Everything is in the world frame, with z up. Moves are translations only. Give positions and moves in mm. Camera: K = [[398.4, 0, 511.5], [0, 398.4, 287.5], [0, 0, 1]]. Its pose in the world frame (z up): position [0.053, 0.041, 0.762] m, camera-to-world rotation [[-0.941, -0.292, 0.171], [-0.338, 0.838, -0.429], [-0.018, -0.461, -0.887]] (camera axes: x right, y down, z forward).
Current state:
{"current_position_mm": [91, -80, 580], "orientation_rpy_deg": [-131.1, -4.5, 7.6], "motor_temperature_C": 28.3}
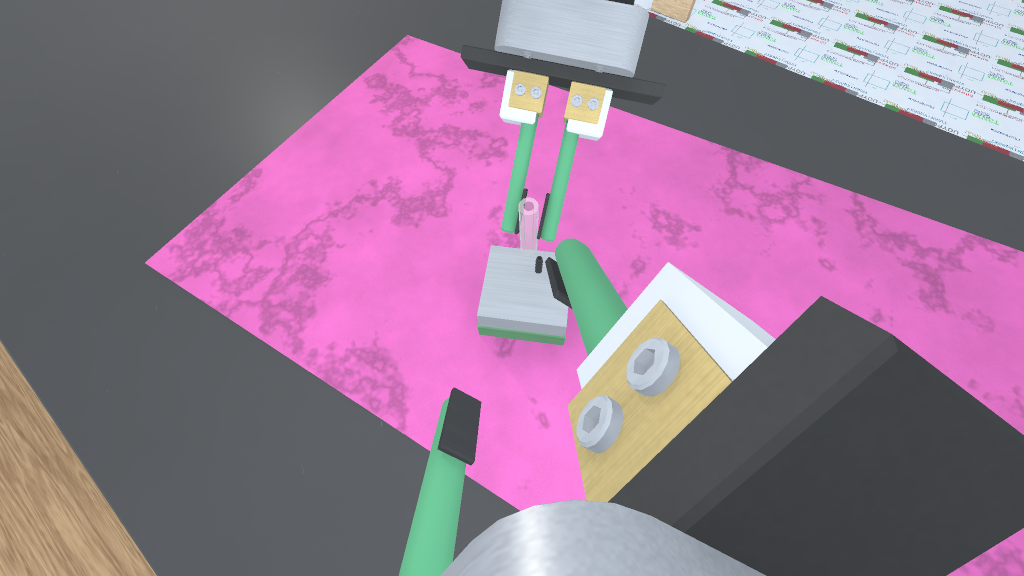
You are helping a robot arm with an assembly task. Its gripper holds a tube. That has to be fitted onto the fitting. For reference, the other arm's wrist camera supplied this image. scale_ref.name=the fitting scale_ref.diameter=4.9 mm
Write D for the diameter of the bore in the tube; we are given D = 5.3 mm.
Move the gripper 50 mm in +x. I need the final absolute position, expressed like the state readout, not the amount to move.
[141, -80, 580]
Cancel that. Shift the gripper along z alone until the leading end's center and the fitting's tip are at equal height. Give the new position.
[91, -80, 568]
